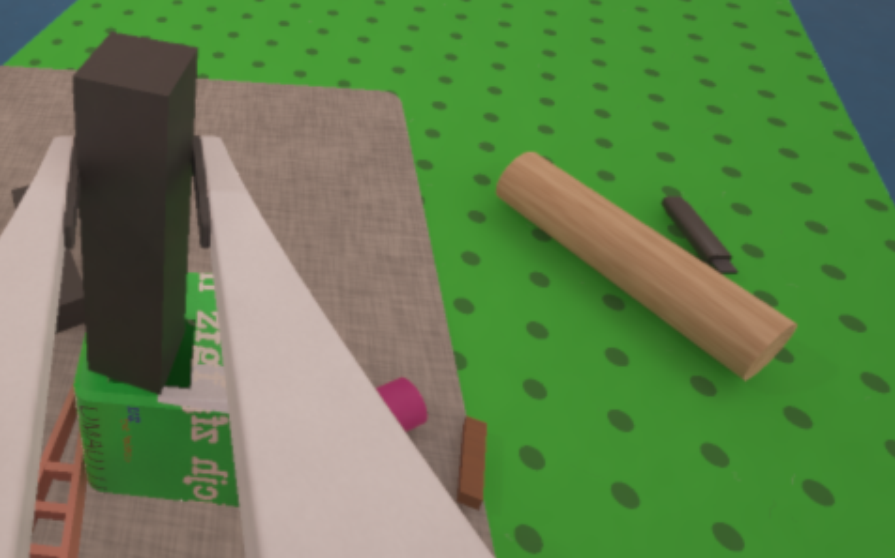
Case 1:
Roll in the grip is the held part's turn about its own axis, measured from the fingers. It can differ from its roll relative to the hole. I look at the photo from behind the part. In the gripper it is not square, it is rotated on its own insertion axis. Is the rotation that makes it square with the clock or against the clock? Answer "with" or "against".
against
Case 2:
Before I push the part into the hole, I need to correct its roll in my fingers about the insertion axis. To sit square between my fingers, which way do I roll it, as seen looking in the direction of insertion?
Counterclockwise
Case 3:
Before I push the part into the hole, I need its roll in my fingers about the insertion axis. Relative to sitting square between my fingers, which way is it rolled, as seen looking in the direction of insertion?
Clockwise
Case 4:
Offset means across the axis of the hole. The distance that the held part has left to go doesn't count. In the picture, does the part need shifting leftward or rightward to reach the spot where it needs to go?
It needs shifting rightward.
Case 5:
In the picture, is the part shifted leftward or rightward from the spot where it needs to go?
It's shifted leftward.
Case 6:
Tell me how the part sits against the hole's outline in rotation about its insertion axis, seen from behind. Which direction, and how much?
Clockwise, 13 degrees
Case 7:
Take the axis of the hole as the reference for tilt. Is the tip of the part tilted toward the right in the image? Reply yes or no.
no
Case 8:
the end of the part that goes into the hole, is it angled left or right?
left
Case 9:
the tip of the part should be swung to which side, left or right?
right
